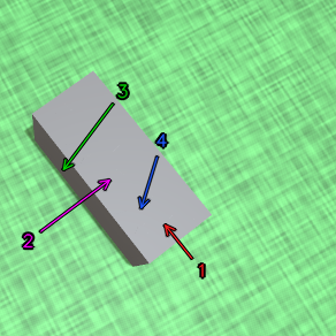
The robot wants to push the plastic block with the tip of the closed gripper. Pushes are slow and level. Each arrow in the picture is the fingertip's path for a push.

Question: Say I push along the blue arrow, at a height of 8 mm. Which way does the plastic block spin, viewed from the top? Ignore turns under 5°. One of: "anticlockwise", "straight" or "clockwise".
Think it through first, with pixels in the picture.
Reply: The push goes from (157, 156) to (141, 207).
In the picture, it goes mostly down.
The center of mass is at (114, 173). Projected to the push's height, it's at (110, 180).
The push's line passes right of the center of mass.
Pushing down, right of the center of mass, turns it clockwise.
Answer: clockwise
